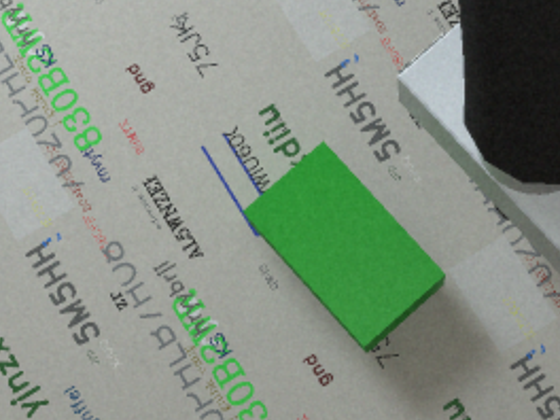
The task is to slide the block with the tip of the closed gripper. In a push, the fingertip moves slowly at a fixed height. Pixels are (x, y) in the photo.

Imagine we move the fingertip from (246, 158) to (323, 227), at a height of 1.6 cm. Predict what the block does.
It slides along with almost no turn.
